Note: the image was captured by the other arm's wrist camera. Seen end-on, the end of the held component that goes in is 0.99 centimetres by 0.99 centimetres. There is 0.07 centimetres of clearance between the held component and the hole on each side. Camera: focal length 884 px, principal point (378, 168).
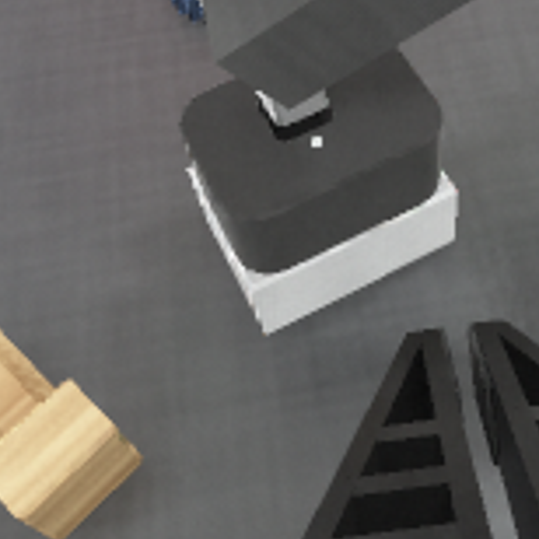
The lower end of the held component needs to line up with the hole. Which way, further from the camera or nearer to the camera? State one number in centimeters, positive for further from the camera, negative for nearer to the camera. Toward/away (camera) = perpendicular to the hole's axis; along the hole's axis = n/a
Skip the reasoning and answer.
-0.02
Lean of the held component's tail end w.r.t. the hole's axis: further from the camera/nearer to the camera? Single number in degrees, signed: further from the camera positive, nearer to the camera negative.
0
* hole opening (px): (295, 108)
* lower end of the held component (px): (292, 99)
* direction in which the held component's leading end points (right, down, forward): [0.03, 0.56, 0.83]
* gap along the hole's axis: 0.25 cm
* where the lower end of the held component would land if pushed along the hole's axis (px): (293, 108)
